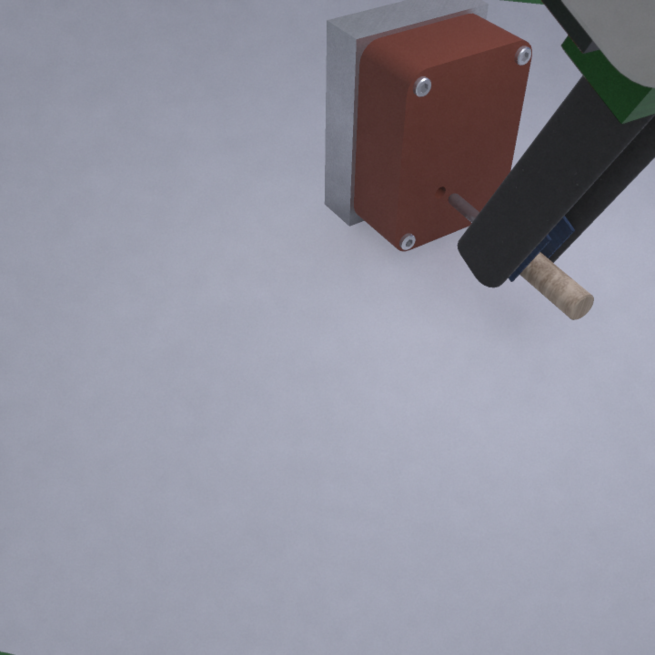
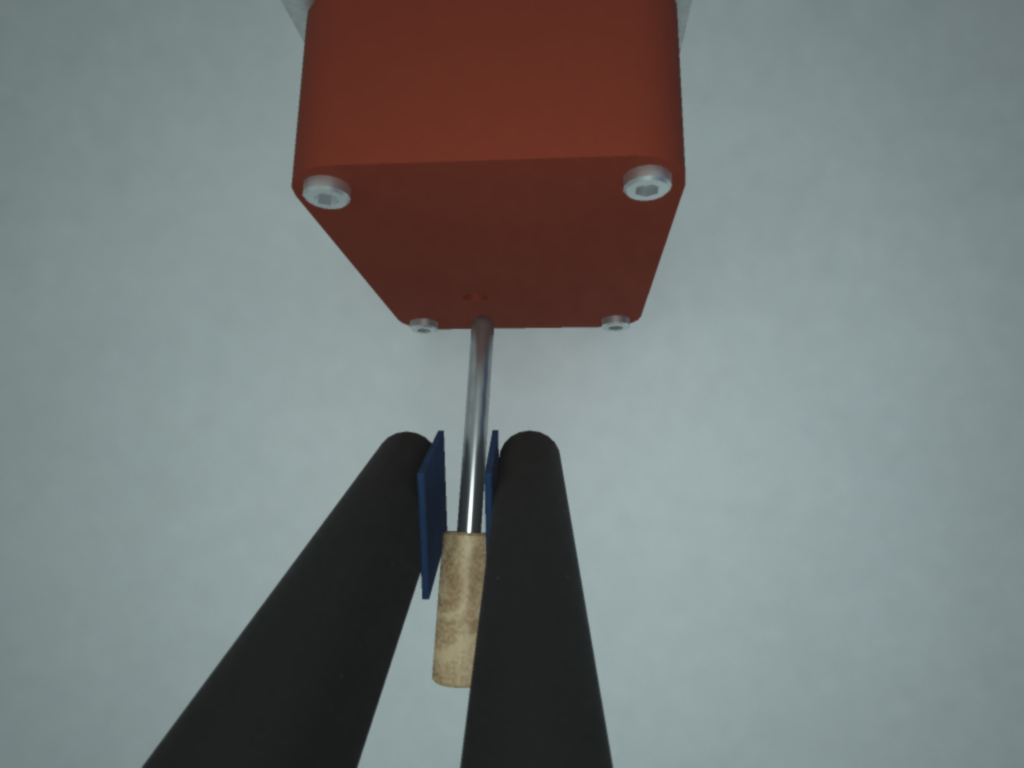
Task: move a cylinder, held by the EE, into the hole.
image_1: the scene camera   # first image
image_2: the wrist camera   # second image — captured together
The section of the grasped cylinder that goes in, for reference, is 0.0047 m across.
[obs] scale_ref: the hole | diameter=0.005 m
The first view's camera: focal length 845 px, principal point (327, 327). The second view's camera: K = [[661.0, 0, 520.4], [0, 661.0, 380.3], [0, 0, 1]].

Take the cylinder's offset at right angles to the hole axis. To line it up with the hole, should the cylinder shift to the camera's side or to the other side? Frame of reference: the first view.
the camera's side
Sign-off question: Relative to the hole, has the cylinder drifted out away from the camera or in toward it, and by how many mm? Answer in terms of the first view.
Out away from the camera, 1.3 mm
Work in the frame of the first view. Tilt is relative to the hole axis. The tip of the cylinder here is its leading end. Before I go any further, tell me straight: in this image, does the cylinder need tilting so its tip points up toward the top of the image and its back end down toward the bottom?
No
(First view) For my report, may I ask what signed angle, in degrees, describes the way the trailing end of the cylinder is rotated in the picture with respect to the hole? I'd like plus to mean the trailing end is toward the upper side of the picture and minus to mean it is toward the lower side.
-3°
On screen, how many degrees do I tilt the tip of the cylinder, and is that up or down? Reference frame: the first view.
3°, down
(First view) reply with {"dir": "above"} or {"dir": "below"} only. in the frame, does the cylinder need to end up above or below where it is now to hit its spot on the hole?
{"dir": "below"}
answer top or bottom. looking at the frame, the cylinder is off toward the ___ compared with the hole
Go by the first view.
top
